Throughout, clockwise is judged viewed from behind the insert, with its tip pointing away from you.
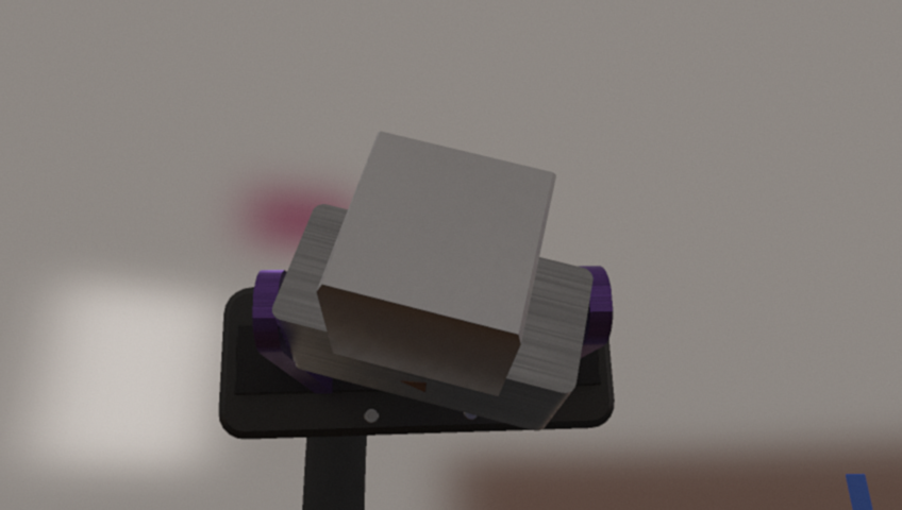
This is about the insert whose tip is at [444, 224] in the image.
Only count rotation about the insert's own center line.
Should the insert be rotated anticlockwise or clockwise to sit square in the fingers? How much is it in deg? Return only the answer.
clockwise, 16.7 degrees
